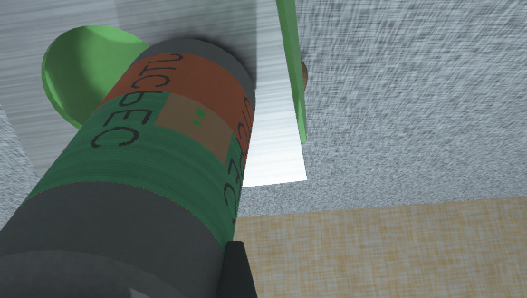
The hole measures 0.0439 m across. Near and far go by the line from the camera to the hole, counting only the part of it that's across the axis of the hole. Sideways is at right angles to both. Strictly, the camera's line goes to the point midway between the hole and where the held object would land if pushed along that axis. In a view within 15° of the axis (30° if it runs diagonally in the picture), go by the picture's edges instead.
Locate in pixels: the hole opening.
(108, 86)
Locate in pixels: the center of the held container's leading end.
(192, 96)
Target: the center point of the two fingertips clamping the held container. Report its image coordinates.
(122, 253)
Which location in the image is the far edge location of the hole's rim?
(82, 131)
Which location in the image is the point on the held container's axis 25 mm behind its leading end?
(173, 138)
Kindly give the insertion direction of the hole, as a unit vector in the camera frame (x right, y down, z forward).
[0.00, -0.46, 0.89]
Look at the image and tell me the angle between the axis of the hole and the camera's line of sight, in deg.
35
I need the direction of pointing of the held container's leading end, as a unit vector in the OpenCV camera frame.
[0.00, -0.47, 0.88]
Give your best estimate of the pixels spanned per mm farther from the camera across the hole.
2.5
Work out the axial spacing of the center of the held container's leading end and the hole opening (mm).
3.3
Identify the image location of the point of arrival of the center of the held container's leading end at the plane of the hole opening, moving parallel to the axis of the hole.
(194, 91)
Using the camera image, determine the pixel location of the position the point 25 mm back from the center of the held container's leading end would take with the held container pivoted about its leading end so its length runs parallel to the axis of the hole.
(173, 138)
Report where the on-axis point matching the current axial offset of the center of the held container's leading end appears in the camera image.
(104, 91)
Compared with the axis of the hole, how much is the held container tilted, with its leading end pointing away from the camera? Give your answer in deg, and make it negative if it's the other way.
0
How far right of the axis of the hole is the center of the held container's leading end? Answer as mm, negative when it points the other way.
24.5
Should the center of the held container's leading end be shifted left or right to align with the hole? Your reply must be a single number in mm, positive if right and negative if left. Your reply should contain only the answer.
-24.5
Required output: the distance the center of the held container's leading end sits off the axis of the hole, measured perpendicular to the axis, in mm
28.8
